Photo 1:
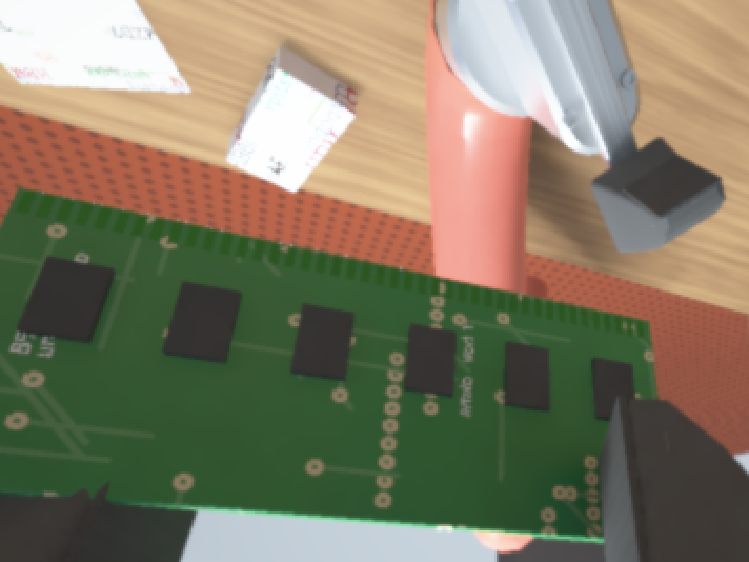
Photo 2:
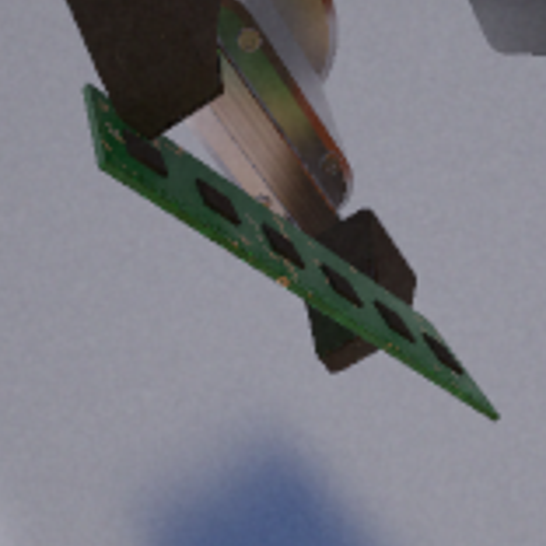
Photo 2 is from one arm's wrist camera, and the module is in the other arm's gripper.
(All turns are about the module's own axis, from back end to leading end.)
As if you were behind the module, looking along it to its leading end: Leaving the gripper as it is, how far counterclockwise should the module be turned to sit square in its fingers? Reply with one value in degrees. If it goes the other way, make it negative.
+17
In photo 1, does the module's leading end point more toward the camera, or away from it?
away
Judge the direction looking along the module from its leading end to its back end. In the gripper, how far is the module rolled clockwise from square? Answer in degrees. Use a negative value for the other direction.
-17
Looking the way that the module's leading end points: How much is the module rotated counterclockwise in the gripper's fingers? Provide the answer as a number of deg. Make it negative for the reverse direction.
-17
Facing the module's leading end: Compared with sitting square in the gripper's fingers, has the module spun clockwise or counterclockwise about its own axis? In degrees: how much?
counterclockwise, 17 degrees
